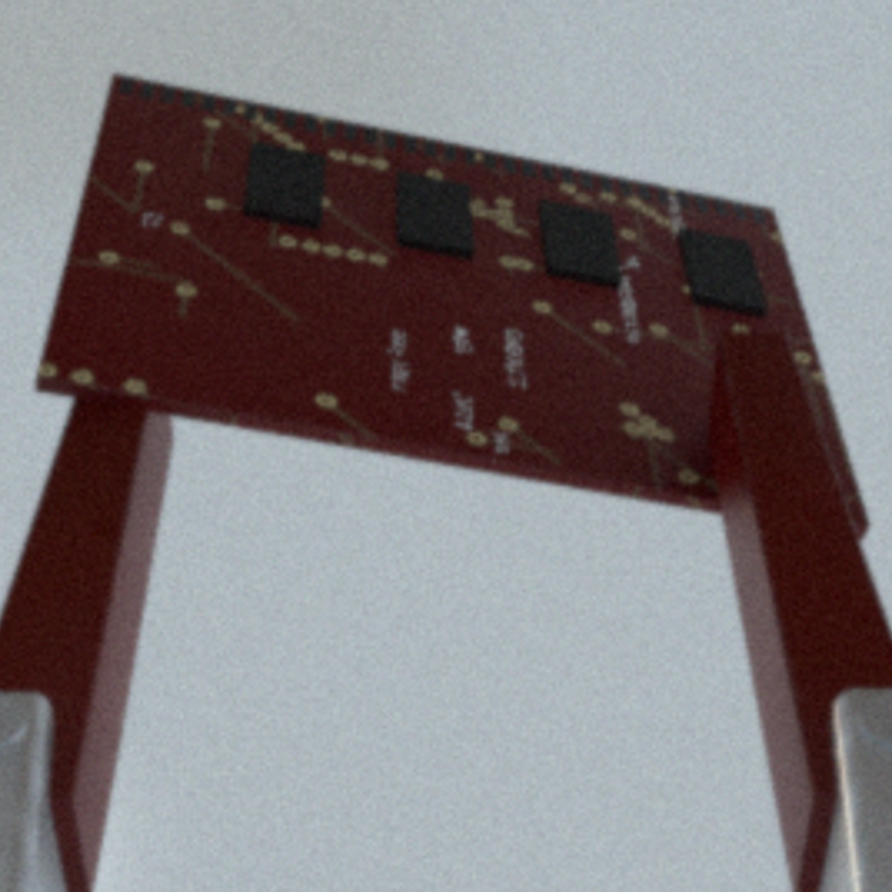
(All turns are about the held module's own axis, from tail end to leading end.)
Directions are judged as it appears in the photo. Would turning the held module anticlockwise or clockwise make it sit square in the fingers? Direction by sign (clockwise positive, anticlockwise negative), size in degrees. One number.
-14
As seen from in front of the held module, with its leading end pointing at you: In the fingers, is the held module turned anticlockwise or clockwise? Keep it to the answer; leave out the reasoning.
anticlockwise
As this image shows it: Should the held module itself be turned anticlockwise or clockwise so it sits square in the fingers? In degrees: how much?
anticlockwise, 14°
